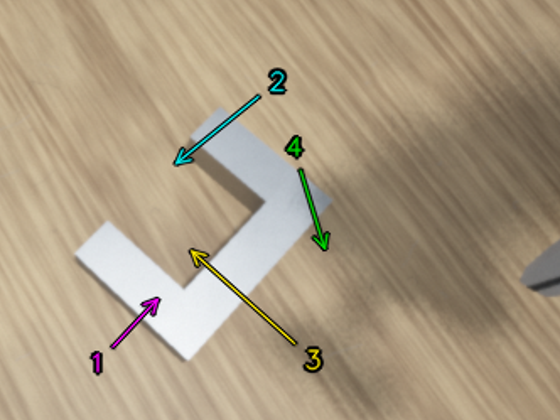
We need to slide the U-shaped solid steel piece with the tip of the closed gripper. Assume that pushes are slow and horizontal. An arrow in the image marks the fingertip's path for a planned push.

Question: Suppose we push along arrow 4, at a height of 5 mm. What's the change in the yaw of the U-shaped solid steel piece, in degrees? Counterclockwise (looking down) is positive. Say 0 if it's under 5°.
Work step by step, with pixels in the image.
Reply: The push goes from [300, 170] to [324, 248].
In the image, it goes mostly down.
The center of mass is at [212, 242]. Projected to the push's height, it's at [209, 246].
The push's line passes right of the center of mass.
Pushing down, right of the center of mass, turns it clockwise.
Answer: -16
